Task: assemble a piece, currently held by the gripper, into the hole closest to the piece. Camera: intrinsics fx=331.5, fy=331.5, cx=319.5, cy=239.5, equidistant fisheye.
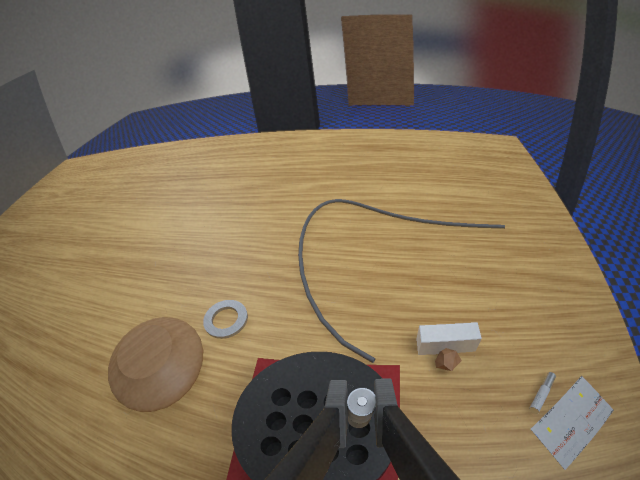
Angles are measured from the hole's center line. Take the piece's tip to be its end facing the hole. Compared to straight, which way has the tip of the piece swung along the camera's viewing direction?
Away from the camera
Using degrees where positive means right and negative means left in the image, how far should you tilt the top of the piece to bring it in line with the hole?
-2°
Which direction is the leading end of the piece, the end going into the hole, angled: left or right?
left
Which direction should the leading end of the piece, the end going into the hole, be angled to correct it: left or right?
right
